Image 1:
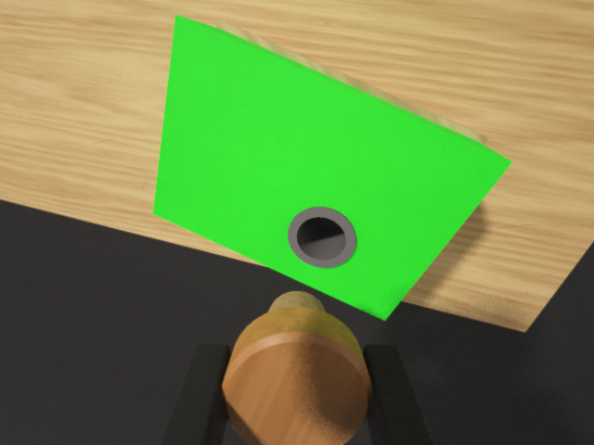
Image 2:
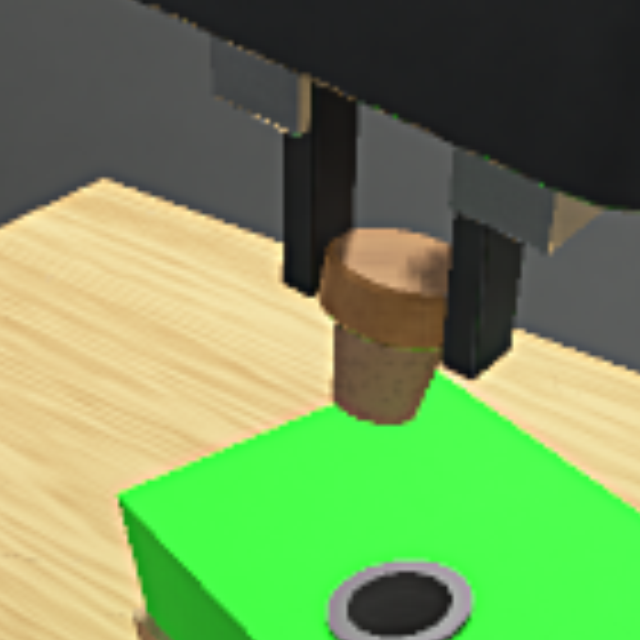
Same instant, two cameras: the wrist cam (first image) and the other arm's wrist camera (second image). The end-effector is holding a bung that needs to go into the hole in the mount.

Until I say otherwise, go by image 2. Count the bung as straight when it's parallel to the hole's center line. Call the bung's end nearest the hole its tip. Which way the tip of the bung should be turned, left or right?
It should be turned to the right.
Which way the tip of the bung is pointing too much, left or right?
It points too much to the left.
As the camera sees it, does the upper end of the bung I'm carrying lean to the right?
Yes
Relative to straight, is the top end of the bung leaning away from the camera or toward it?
It leans 2 degrees away from the camera.
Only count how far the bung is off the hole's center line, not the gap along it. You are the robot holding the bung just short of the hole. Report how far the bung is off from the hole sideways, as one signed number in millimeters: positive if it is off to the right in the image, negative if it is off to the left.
+1 mm
